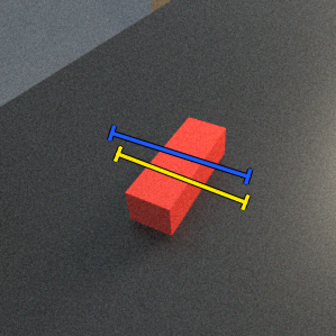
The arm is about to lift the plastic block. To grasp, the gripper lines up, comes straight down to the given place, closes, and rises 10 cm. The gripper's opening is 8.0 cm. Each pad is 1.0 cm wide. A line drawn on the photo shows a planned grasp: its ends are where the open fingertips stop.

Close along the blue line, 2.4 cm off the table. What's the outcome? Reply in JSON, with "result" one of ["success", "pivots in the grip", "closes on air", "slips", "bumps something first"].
{"result": "closes on air"}
